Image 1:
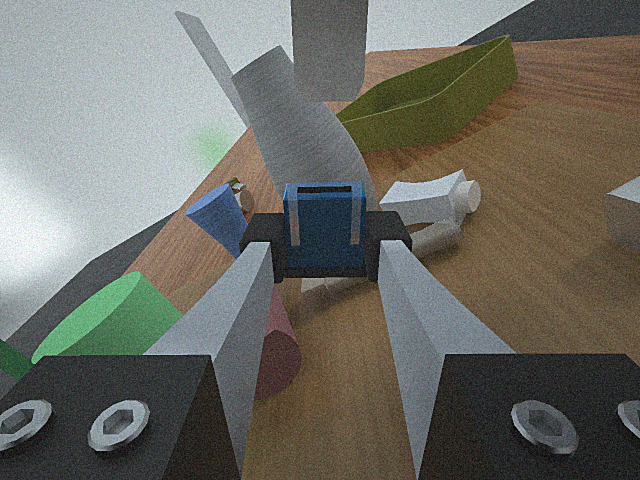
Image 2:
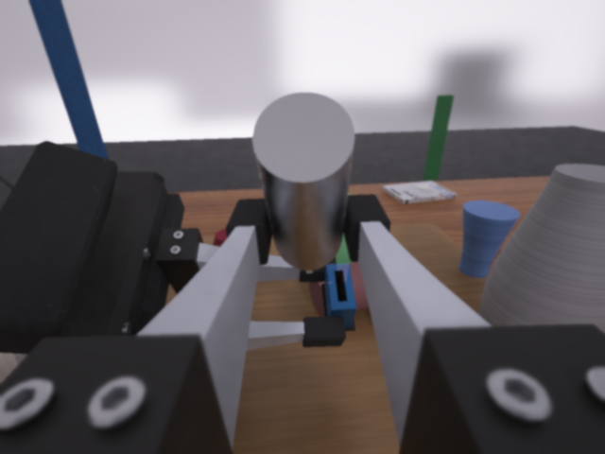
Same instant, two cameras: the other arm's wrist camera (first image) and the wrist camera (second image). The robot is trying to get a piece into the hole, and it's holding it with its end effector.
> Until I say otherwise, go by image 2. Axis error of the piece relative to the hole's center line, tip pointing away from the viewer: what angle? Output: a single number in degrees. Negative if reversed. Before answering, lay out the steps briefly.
If it were straight, the piece would be seen about 30° from end-on
It's seen about 29° from end-on
Its rear end leans 30 - 29 = 1° toward the viewer, so its tip points away from the viewer
Answer: 1
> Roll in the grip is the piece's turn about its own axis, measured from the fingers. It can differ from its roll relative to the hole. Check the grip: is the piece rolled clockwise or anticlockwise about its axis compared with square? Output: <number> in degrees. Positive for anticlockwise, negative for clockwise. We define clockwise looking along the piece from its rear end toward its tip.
0
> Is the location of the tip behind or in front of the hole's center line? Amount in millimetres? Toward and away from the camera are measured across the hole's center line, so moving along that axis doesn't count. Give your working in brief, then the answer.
Image 2: tip at (309, 261), hole at (340, 285)
Image 1: tip at (329, 100), hole at (324, 189)
Let g be the gap along the axis, d the offset away from image 2's camera, and s the offset to the right in image 2
s ≈ -13.2 mm
In image 2 it looks 6.9 mm out along the axis: 0.44 g + 0.9 d + 0.1 s = 6.9
In image 1 it looks 17.4 mm out along the axis: 0.91 g + 0.06 d + 0.4 s = 17.4
Solving: g = 25.1 mm, d = -3.2 mm
Answer: In front, 3.2 mm
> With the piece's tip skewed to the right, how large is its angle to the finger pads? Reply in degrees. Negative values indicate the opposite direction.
0
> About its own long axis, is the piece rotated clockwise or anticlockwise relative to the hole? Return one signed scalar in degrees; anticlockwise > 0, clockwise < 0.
-2
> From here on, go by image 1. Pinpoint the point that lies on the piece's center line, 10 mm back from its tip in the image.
(329, 41)
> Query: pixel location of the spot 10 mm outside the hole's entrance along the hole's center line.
(324, 153)
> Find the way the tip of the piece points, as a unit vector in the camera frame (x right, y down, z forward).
[0.02, 0.82, 0.57]
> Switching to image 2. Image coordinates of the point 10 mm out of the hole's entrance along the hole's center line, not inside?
(342, 275)
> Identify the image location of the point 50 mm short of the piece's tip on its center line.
(304, 160)
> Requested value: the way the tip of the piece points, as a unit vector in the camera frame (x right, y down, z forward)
[0.05, 0.56, 0.83]
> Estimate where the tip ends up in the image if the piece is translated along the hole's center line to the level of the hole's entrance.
(310, 289)
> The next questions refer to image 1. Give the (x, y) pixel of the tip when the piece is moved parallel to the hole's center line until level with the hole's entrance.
(329, 212)
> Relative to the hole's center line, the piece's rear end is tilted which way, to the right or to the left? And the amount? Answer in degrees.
0 deg
